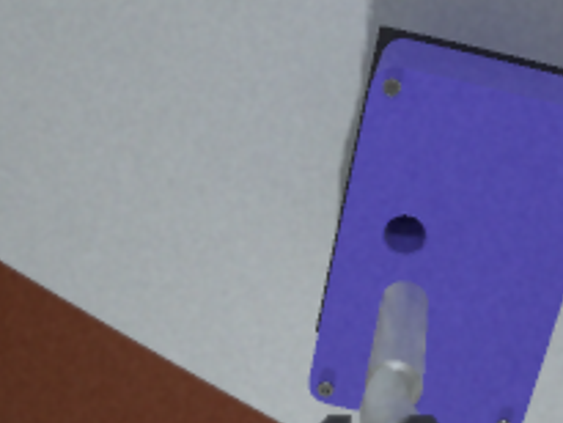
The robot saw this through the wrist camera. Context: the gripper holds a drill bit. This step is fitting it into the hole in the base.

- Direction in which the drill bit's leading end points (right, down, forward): [0.07, -0.34, 0.94]
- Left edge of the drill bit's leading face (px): (386, 299)
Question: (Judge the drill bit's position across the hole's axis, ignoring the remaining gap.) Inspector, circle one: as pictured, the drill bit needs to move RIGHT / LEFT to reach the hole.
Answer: Left
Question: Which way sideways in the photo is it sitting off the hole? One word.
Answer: right
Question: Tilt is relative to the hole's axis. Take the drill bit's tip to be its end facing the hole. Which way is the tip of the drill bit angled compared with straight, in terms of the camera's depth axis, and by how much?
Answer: Away from the camera, 3°
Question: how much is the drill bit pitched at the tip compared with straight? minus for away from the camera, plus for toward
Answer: -3°
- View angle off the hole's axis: 21°
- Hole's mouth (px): (404, 235)
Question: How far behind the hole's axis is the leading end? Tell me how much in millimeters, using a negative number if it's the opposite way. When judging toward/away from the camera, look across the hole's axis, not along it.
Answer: 1
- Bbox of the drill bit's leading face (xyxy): [386, 283, 423, 318]
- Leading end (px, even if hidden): (404, 301)
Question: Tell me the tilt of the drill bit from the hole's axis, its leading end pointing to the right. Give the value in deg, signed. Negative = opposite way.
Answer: 1
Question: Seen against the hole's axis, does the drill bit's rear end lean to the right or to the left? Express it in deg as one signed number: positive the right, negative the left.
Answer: -1
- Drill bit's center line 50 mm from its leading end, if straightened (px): (394, 414)
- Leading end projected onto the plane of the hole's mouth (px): (410, 239)
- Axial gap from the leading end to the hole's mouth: 40 mm
